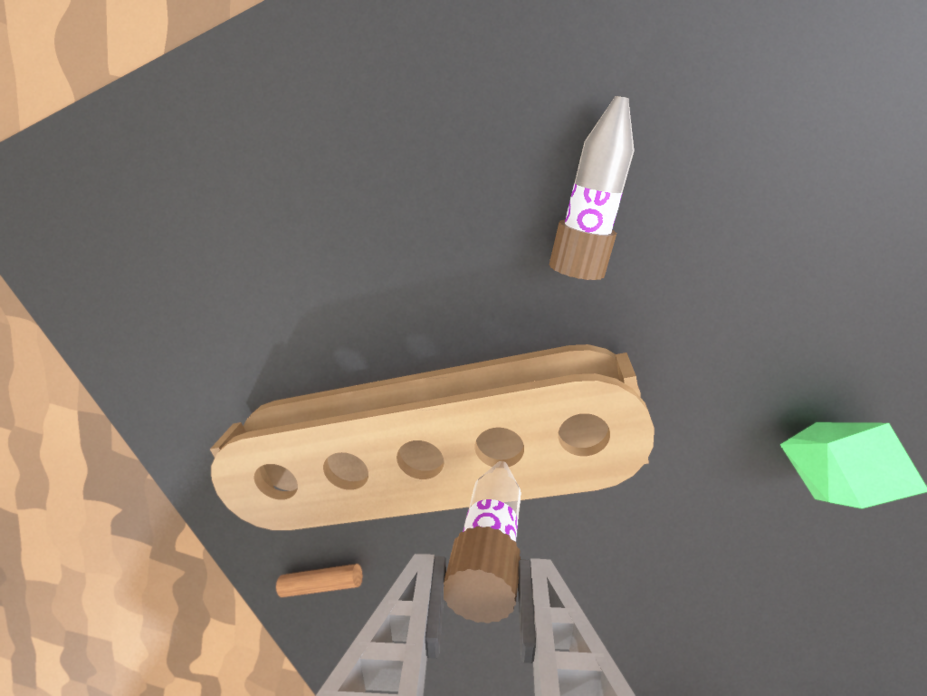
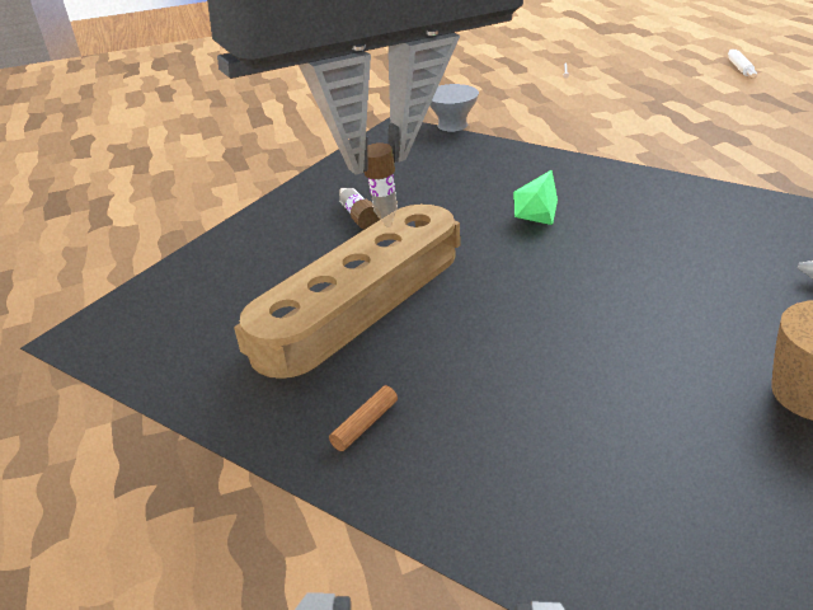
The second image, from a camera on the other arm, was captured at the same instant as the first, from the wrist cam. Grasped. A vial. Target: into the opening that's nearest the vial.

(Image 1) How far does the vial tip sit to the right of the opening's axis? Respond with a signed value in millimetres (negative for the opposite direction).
+1
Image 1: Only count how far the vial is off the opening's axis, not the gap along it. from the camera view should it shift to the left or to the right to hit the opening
to the left
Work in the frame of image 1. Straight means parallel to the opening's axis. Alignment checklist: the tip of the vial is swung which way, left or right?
right
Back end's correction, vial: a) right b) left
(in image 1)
a
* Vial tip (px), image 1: [501, 465]
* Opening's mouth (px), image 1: [499, 448]
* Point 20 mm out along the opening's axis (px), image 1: [495, 500]
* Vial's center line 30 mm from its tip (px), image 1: [485, 558]
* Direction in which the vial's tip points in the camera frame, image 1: [0.18, -0.42, 0.89]
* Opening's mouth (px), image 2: [388, 240]
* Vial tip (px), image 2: [388, 226]
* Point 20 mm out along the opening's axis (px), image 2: [384, 202]
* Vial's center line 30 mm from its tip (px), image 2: [379, 168]
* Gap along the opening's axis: 7 mm
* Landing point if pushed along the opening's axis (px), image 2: [389, 239]
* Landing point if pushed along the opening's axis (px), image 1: [503, 448]
